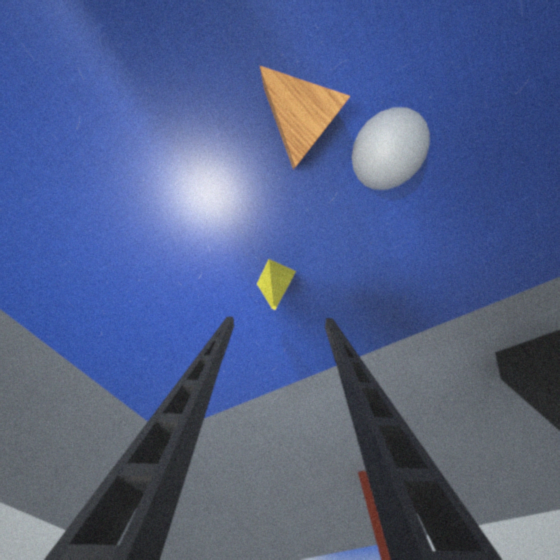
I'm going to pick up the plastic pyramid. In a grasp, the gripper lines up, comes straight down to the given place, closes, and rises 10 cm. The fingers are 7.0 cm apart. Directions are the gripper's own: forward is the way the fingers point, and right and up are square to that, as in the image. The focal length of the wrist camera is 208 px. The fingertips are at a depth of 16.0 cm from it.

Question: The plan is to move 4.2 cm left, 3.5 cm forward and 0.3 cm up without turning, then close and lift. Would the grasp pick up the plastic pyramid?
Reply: No

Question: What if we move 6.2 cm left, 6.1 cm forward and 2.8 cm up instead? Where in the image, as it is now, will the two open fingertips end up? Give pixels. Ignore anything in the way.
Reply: (181, 259) and (252, 260)

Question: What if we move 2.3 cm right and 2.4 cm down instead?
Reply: (265, 346) and (351, 347)

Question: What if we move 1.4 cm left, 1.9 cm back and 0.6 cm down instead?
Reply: (209, 343) and (309, 345)

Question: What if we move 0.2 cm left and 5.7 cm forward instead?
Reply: (243, 288) and (312, 289)

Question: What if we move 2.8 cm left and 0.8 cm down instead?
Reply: (199, 329) and (288, 330)

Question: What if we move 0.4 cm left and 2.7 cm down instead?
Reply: (231, 348) and (316, 349)

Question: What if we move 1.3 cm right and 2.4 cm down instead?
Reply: (251, 346) and (337, 347)

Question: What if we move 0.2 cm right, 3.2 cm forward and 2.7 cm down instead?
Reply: (245, 325) and (318, 326)
